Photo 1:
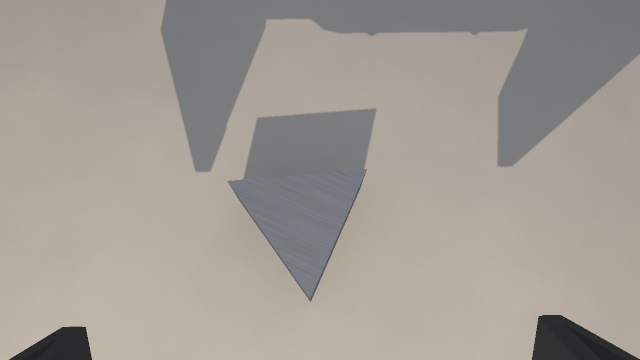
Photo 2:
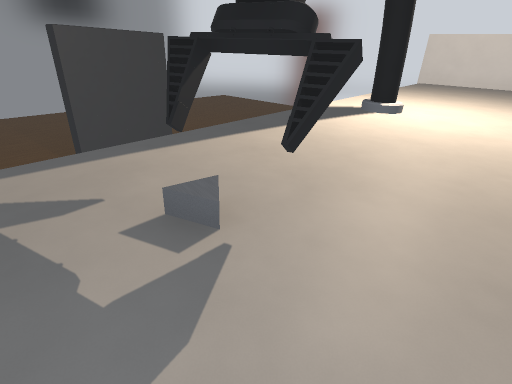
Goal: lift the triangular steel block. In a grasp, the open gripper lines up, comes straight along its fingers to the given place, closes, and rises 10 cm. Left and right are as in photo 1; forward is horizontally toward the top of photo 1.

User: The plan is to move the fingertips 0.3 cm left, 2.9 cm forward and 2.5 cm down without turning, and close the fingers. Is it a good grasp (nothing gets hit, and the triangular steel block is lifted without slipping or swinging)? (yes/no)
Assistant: no
